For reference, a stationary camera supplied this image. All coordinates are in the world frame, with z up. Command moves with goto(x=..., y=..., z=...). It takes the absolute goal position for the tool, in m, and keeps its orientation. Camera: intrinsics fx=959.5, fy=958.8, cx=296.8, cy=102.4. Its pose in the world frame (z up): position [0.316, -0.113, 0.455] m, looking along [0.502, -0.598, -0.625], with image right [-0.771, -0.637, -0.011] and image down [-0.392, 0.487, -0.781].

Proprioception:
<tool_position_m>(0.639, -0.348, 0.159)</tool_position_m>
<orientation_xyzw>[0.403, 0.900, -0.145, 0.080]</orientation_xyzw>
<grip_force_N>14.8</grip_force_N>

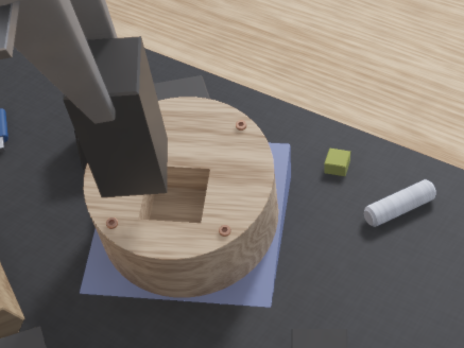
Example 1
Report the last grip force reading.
14.8 N
